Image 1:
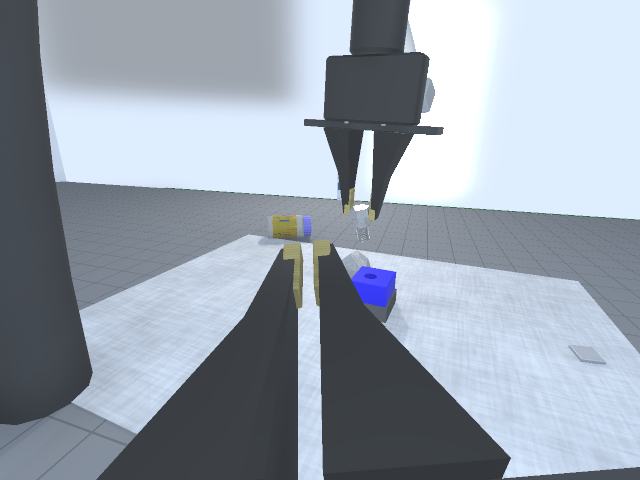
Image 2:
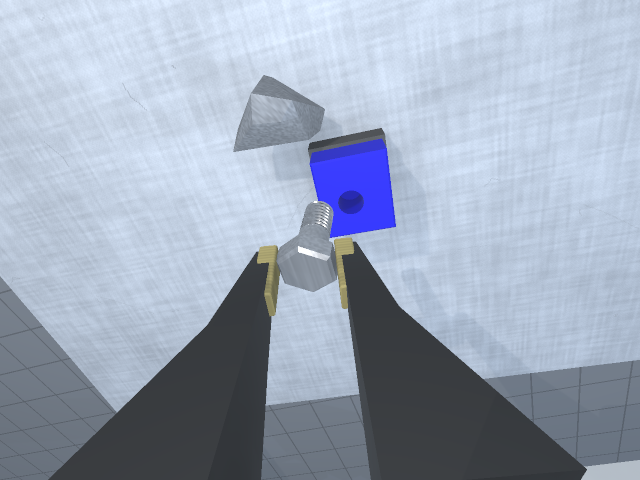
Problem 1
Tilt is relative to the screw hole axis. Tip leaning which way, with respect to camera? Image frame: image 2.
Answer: Toward the camera.
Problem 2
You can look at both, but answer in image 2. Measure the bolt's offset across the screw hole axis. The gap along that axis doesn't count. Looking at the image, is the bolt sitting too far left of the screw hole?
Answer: Yes
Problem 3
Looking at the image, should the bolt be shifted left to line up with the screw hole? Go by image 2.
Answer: No
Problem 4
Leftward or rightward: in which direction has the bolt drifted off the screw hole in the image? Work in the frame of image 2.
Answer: Leftward
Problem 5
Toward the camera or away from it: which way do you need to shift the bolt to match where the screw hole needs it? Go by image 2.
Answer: Away
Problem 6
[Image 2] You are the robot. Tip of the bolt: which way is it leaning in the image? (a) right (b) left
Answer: a
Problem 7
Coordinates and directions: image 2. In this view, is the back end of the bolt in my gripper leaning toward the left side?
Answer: Yes
